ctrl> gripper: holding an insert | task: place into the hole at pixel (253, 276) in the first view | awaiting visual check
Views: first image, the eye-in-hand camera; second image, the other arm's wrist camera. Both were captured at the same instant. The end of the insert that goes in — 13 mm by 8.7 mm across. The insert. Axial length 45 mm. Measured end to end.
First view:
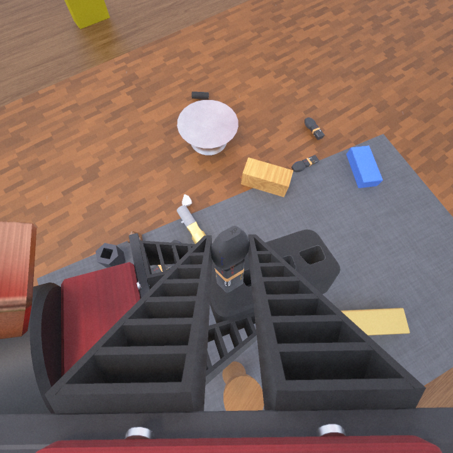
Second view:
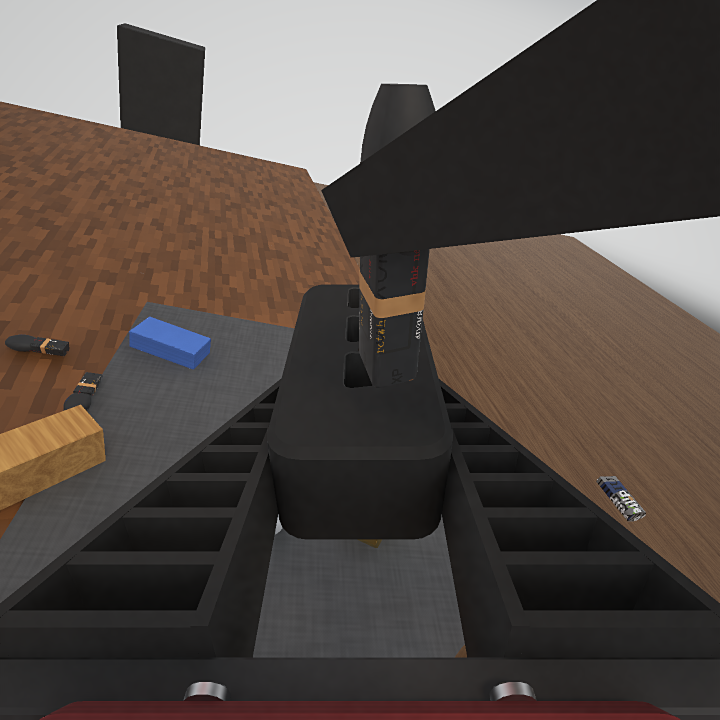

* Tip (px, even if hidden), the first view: (230,282)
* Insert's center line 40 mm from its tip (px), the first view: (230,240)
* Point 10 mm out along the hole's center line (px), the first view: (254,267)
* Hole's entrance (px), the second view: (366,368)
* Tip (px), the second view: (387,366)
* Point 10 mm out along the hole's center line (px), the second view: (366,330)
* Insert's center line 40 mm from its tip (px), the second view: (401,125)
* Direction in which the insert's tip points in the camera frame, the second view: [-0.01, 0.84, 0.54]
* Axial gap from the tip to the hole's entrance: 10.2 mm
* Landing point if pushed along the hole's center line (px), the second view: (385,409)
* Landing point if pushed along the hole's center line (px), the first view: (231,290)
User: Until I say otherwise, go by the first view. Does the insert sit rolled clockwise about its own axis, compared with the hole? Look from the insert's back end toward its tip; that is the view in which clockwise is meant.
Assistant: No
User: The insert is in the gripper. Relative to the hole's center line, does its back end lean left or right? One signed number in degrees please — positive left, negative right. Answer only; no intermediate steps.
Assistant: 0
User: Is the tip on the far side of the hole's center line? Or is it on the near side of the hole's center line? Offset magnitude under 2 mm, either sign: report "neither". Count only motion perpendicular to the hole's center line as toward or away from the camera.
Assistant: Near side
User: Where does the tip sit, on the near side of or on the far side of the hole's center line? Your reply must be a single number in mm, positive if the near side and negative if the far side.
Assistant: +9.5
